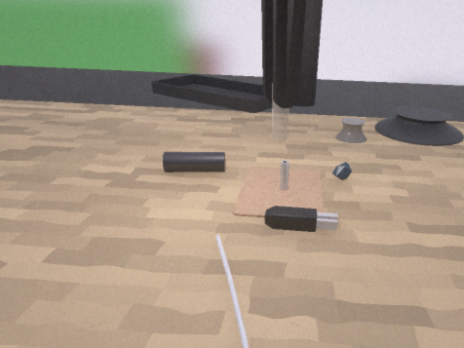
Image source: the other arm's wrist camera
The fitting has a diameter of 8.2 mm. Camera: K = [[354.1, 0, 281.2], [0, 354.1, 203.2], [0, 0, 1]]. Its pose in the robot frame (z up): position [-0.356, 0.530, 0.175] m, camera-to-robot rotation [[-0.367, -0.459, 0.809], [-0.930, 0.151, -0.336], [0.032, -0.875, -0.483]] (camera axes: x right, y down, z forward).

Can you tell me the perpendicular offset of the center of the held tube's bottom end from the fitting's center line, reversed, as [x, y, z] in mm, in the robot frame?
[-4.0, -3.7, 0.0]
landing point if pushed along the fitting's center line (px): (279, 160)
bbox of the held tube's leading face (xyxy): [271, 136, 287, 141]
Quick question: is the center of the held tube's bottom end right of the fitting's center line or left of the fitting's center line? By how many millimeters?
left, 4.9 mm
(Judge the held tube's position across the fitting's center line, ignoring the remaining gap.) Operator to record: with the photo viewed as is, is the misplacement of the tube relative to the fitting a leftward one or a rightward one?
Leftward
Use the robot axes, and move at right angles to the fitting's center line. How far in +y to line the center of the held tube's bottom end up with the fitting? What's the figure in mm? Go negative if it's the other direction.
-3.7
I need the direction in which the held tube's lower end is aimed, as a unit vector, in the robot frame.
[0.00, 0.00, -1.00]
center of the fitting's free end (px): (284, 161)
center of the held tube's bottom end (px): (279, 139)
